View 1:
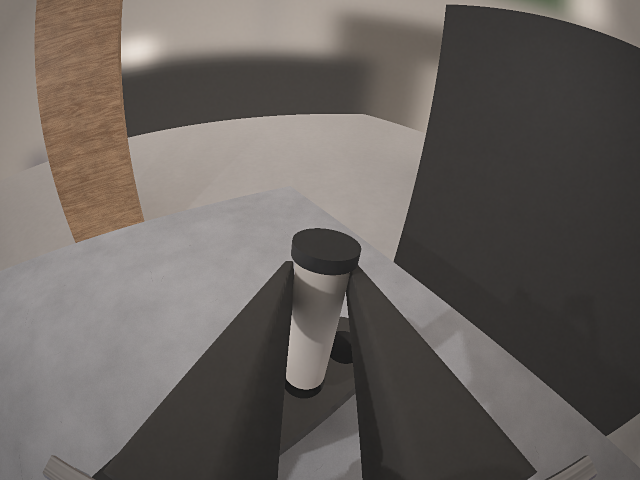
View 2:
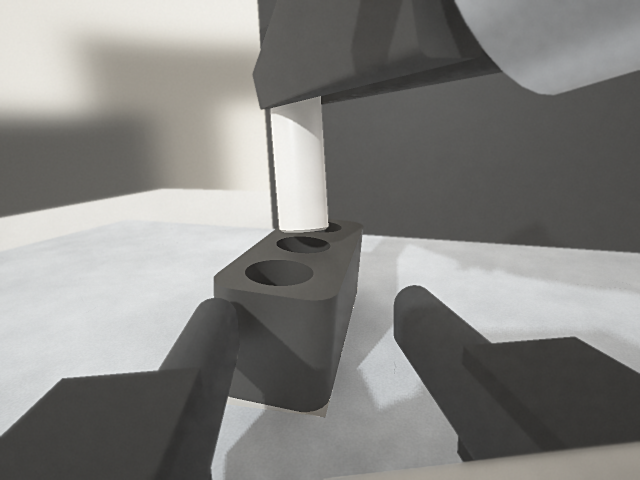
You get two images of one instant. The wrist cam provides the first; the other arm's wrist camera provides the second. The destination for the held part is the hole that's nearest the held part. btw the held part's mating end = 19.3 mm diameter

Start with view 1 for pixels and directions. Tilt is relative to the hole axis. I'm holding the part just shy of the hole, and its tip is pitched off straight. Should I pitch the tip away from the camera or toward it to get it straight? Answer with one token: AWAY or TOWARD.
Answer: AWAY
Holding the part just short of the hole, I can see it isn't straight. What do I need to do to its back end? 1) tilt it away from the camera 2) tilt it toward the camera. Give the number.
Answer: 2
